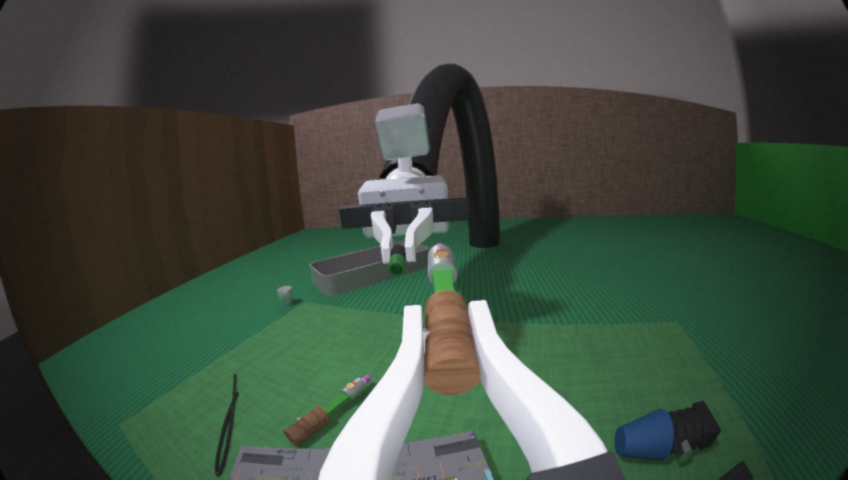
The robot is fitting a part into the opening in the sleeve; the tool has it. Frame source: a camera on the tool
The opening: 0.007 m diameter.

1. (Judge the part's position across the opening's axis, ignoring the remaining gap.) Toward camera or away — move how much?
19 mm away from the camera.

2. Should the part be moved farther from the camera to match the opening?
Yes

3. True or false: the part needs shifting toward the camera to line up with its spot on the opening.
False

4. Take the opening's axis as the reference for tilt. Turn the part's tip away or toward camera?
toward

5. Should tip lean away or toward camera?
toward

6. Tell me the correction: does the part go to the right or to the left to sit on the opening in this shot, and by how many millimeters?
To the left, 23 millimeters

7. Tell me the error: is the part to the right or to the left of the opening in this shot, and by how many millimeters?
To the right, 23 millimeters

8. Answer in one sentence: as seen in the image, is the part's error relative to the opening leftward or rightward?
Its error is rightward.
